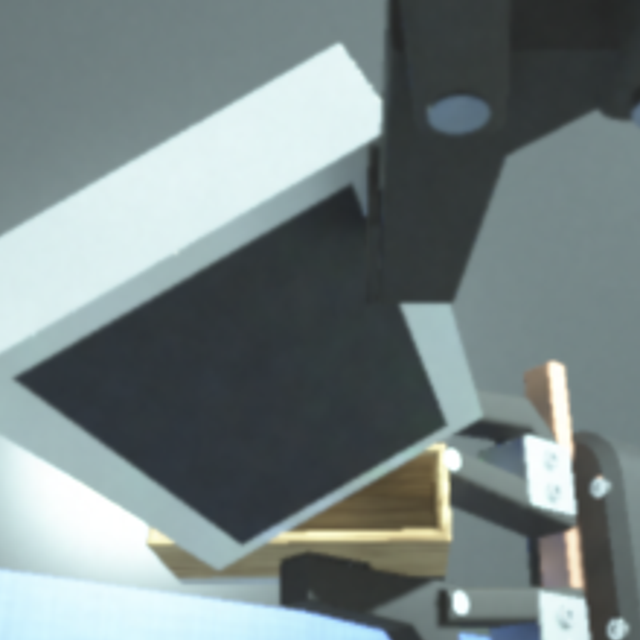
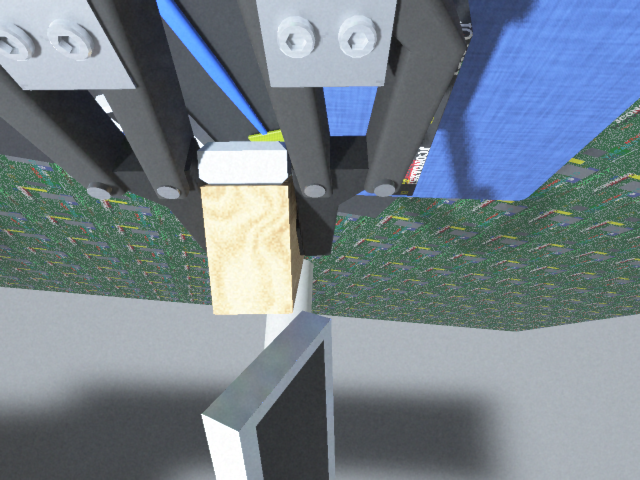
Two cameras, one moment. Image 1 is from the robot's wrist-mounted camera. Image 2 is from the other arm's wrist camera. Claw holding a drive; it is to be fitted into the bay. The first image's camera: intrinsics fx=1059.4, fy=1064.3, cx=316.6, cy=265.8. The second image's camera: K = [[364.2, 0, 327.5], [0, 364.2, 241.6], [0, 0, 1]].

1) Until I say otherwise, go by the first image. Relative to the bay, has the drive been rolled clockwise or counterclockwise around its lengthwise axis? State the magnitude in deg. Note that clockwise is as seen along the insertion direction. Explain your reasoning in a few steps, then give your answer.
Across its tip, its midline runs from (204, 538) to (464, 387)
Matched to the bay, that would run from (192, 472) to (485, 452)
So it's rolled about 27° counterclockwise
=> 27° counterclockwise

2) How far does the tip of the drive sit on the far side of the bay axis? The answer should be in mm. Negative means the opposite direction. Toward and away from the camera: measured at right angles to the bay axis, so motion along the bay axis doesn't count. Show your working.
The first image: tip at (334, 462), bay at (296, 493)
The second image: tip at (276, 358), bay at (271, 272)
Let g be the gap along the axis, d the offset away from the first image's camera, and s the offset to the right in the first image
s ≈ 8.4 mm
In the first image it looks 2.7 mm out along the axis: 0.28 g + 0.96 d - 0.07 s = 2.7
In the second image it looks 27.3 mm out along the axis: 0.94 g - 0.15 d + 0.31 s = 27.3
Solving: g = 25.6 mm, d = -4.0 mm
=> -4.0

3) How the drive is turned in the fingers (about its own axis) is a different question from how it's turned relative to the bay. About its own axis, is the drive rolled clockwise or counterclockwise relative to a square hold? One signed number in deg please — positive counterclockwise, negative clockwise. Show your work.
Across its tip, its midline runs from (204, 538) to (464, 387)
Square in the fingers, that would run from (192, 471) to (485, 453)
So it's rolled about 27° counterclockwise
=> 27

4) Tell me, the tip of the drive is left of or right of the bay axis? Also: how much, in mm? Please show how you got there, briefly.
Tip at (334, 462), bay at (296, 493)
Gap along the axis ≈ 25.6 mm
Pushed straight in, it lands at (343, 502)
Its miss has a component of 42.5 px right
Scale that way ≈ 5.08 px/mm
Offset = 42.5 / 5.08 = 8.4 mm
=> 8.4 mm right

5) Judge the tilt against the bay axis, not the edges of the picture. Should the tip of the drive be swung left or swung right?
It should be swung left.

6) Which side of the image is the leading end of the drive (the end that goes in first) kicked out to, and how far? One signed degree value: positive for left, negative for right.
-9°
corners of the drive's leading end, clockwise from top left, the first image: (190, 507), (446, 359), (482, 416), (218, 570)
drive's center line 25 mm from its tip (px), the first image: (300, 417)
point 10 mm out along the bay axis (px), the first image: (291, 479)
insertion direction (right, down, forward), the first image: [0.08, 0.46, 0.88]
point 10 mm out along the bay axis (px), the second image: (272, 301)
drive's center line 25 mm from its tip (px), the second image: (282, 415)
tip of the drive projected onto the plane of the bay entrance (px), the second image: (272, 283)
